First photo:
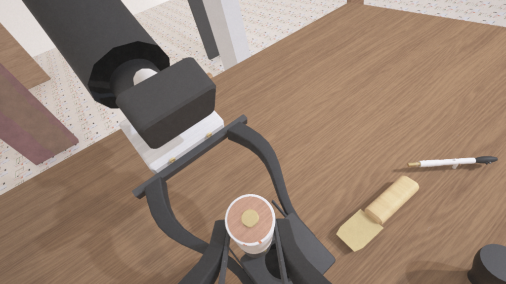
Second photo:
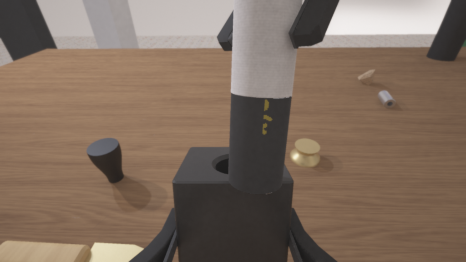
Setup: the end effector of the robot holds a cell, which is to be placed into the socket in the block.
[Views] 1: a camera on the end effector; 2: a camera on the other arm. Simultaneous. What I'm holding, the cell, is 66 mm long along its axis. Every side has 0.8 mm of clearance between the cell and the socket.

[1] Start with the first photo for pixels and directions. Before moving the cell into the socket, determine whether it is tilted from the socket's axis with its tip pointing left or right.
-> right
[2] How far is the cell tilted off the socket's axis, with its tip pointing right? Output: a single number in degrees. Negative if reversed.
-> 3
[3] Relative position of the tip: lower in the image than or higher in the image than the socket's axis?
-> higher
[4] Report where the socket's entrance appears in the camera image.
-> x=282, y=259
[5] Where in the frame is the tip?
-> x=256, y=241
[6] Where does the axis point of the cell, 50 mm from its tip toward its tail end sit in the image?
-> x=251, y=226
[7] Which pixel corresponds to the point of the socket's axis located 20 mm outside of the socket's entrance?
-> x=286, y=257
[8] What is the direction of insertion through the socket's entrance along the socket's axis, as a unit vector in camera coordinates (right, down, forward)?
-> [0.00, 0.48, 0.88]
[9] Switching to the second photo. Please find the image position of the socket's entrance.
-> x=239, y=162
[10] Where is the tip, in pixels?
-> x=254, y=180
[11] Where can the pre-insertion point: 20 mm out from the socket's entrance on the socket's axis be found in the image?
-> x=239, y=115
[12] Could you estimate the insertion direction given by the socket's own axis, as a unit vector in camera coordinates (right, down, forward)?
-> [0.00, 0.96, 0.27]
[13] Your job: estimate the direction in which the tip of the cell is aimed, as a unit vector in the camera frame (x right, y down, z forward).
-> [-0.04, 0.96, 0.29]
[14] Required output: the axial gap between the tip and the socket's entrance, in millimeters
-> 1.2 mm
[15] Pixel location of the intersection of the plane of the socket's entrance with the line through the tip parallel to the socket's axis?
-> x=254, y=183
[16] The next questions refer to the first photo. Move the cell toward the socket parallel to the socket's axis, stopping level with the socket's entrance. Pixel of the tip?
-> x=256, y=241
